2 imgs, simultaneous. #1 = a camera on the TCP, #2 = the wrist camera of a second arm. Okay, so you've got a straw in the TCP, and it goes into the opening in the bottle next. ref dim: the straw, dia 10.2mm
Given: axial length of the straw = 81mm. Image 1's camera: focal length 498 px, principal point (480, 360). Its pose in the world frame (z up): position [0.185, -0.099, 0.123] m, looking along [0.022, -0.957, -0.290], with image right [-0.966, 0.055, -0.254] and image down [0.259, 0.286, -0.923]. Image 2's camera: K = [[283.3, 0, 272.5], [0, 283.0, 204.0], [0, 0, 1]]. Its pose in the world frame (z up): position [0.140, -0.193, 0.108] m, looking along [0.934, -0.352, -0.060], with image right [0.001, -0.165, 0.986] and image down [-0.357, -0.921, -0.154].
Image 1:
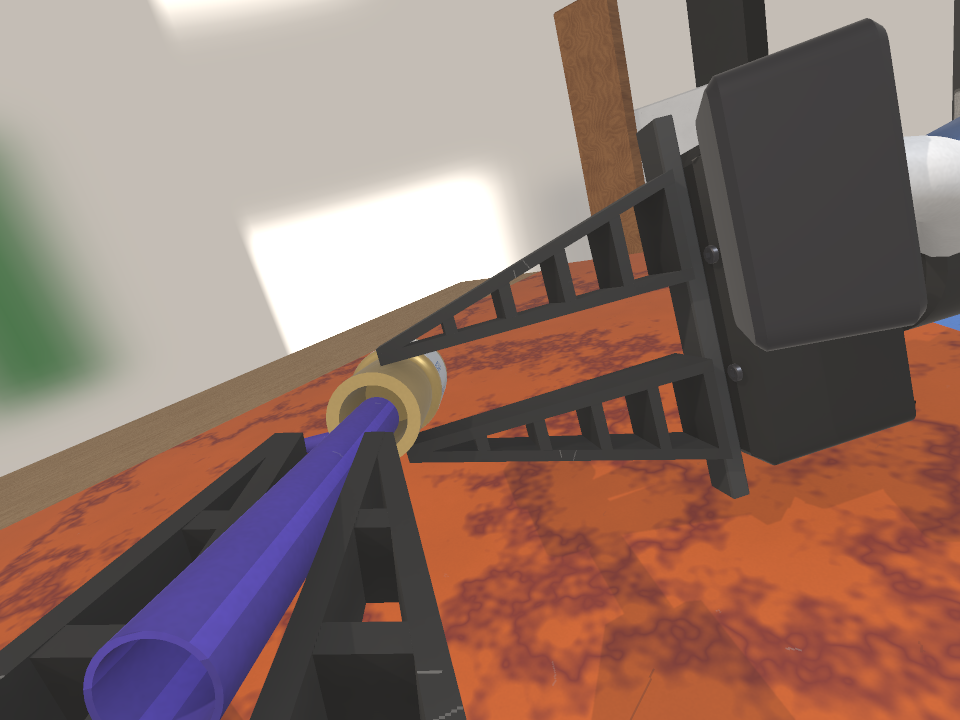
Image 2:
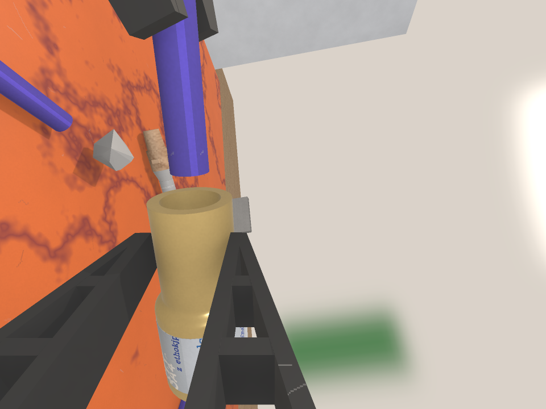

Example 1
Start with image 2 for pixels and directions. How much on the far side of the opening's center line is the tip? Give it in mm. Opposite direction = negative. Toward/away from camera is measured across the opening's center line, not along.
-4
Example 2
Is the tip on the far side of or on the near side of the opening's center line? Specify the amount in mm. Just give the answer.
4 mm to the near side
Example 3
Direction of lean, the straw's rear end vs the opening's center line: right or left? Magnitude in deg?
0.1° right
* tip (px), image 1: (377, 418)
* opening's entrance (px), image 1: (373, 419)
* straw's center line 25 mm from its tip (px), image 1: (349, 452)
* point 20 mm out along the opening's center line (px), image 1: (353, 442)
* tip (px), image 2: (189, 171)
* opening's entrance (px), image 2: (190, 198)
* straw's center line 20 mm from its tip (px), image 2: (181, 92)
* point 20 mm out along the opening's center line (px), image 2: (183, 128)
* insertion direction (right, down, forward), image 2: [0.00, 0.94, 0.35]
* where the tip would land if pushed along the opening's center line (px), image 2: (193, 202)
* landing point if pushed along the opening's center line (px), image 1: (384, 409)
